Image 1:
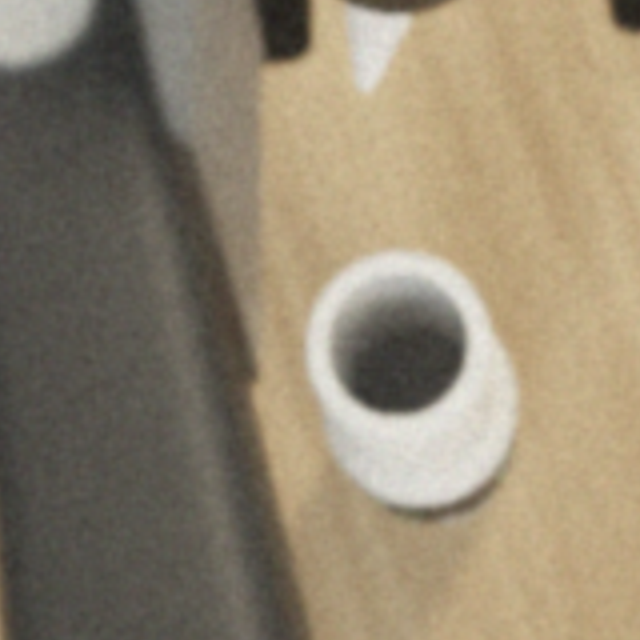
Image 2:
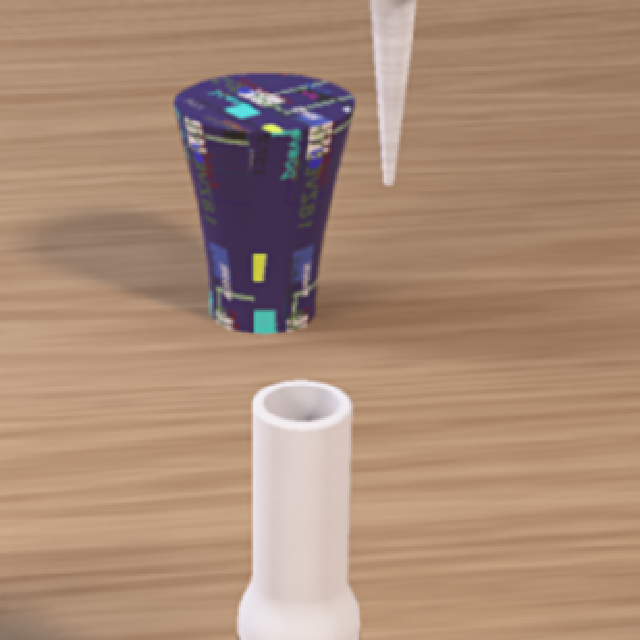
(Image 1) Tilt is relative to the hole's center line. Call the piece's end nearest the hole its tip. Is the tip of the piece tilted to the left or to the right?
The tip is tilted to the left.

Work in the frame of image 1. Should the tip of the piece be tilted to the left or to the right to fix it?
The tip should be tilted to the right.

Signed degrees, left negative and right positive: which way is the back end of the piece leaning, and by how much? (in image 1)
+7°

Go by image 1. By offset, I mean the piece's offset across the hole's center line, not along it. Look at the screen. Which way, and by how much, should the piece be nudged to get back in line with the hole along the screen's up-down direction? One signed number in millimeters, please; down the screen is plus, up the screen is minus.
+13.9 mm
